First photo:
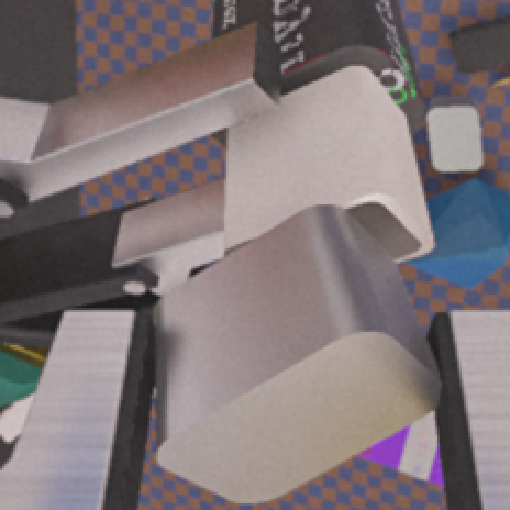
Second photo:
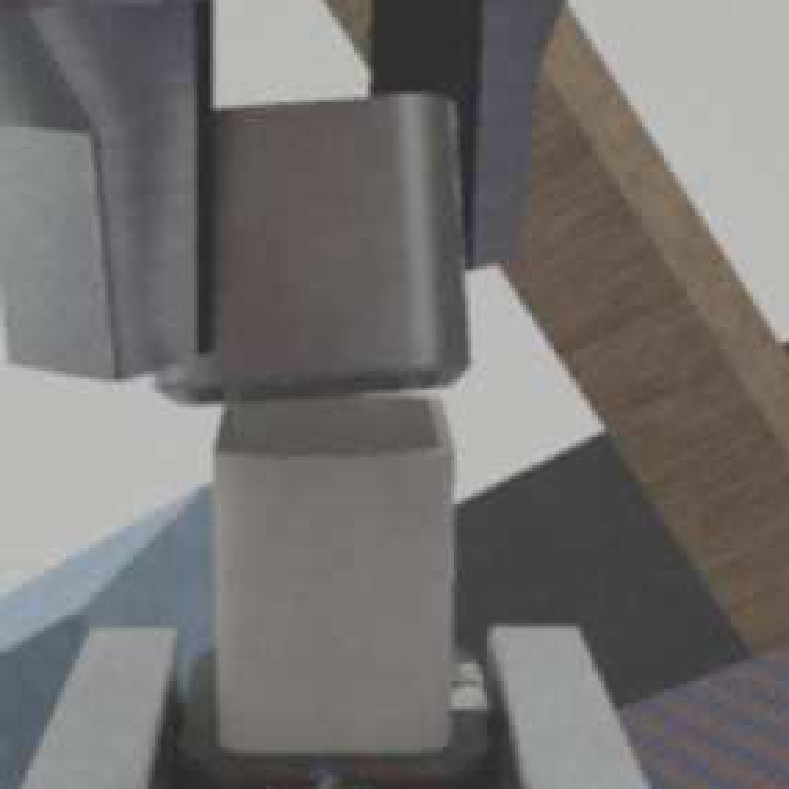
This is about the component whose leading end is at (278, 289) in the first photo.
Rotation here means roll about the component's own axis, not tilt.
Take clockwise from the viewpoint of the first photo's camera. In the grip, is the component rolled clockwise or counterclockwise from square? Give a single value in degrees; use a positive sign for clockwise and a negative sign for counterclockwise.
-33

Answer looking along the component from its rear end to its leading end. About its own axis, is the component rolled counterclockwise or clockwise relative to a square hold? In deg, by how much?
counterclockwise, 33 deg

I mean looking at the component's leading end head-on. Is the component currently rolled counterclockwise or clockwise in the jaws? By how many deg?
clockwise, 33 deg

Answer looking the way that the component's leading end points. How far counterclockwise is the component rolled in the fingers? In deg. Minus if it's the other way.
33
